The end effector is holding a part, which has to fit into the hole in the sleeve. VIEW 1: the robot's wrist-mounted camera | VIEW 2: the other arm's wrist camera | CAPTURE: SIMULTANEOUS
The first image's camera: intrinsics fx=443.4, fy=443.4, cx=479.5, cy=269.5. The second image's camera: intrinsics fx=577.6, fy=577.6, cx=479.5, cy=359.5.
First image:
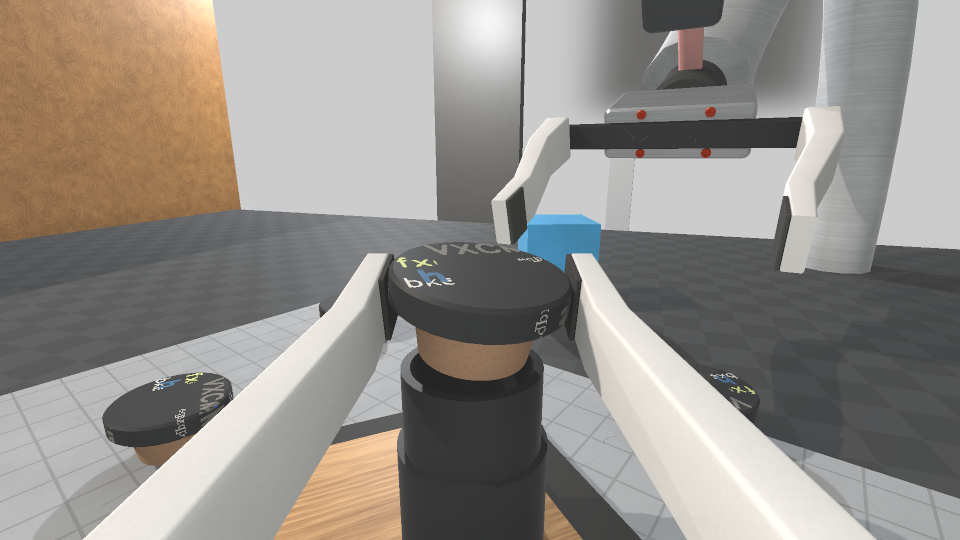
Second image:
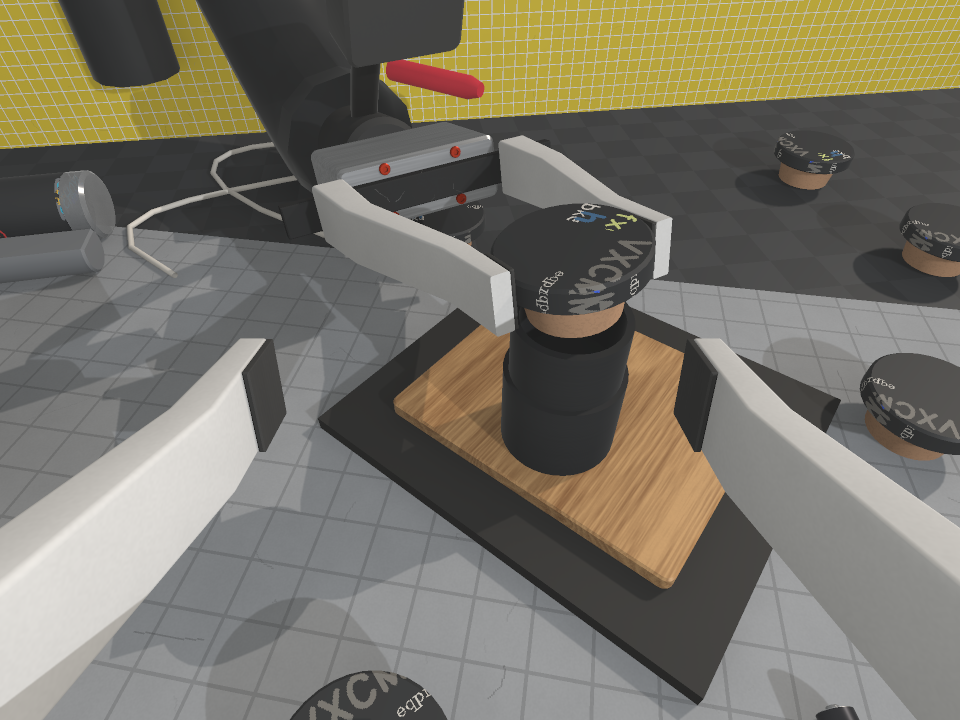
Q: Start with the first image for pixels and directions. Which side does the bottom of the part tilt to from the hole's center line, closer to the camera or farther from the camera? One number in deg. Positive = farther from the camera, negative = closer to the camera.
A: +6
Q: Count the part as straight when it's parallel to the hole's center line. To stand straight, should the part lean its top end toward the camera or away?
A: away
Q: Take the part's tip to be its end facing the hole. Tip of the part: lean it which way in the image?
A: Right
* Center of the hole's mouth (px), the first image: (472,363)
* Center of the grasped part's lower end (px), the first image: (472,348)
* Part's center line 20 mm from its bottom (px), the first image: (480,282)
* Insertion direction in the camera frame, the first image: [0.00, 0.97, 0.26]
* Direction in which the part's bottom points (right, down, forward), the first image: [-0.10, 0.93, 0.36]
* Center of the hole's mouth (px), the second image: (572,316)
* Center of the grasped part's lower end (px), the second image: (573,306)
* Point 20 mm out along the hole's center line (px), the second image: (579,266)
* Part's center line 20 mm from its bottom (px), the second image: (571,252)
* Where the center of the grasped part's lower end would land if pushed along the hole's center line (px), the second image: (572,317)
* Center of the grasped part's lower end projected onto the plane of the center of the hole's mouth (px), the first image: (472,362)
